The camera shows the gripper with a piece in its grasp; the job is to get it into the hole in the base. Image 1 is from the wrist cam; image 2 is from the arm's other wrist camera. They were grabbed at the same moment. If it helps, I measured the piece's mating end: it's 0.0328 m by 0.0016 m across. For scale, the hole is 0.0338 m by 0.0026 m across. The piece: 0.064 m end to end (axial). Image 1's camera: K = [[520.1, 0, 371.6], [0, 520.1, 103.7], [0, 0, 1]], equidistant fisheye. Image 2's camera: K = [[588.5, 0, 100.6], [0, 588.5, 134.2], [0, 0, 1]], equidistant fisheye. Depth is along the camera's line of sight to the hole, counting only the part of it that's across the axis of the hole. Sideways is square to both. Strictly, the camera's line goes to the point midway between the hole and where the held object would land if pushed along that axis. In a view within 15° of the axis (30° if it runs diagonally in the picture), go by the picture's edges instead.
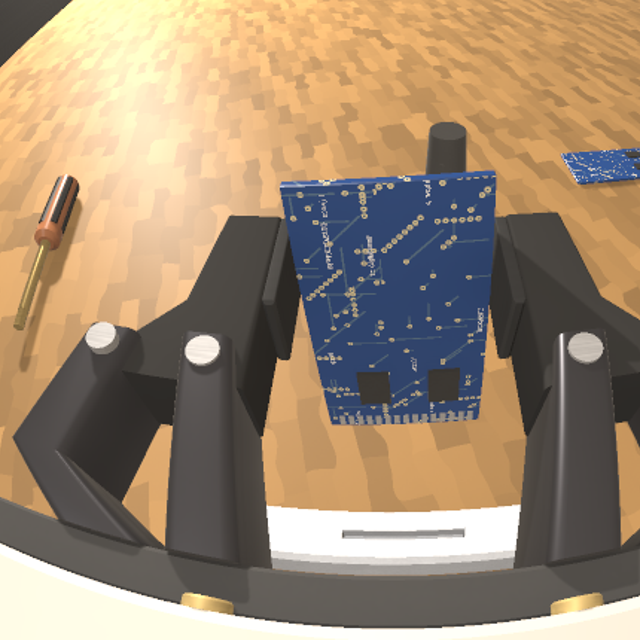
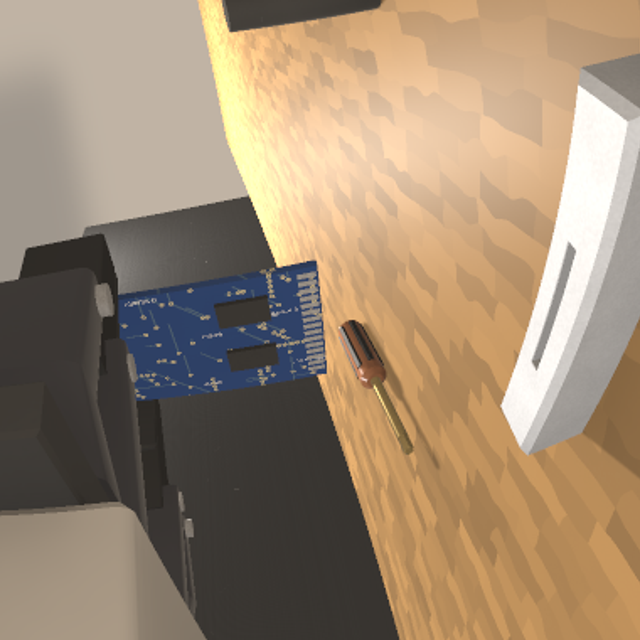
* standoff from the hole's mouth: 45.5 mm
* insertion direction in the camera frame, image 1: [0.03, 0.90, 0.44]
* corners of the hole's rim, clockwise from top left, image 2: [568, 241], [575, 250], [536, 370], [531, 361]
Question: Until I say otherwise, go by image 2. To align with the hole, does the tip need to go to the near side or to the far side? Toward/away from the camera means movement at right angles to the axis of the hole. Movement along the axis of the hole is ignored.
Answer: near side
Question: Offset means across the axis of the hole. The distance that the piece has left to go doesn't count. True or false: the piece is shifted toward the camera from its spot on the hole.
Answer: False
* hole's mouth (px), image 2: [552, 312]
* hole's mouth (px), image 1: [404, 535]
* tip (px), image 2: [322, 321]
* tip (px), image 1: [404, 421]
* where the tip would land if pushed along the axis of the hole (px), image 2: [519, 267]
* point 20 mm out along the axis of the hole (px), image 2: [467, 341]
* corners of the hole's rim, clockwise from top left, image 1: [342, 530], [465, 528], [465, 536], [342, 538]
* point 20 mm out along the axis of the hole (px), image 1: [405, 514]
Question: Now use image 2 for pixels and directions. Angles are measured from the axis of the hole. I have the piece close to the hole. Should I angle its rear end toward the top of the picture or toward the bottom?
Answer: Bottom
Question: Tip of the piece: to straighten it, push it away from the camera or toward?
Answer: Away
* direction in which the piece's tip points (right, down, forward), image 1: [0.08, 0.93, 0.37]
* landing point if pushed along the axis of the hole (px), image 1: [401, 490]
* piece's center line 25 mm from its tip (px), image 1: [399, 352]
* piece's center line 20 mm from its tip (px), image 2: [225, 339]
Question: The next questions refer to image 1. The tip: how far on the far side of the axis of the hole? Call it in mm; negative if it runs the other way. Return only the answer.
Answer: 14.5
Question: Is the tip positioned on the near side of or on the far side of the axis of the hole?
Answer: far side
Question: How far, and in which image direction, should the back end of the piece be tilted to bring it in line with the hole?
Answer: 3° to the right
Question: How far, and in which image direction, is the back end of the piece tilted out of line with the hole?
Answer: 3° to the left
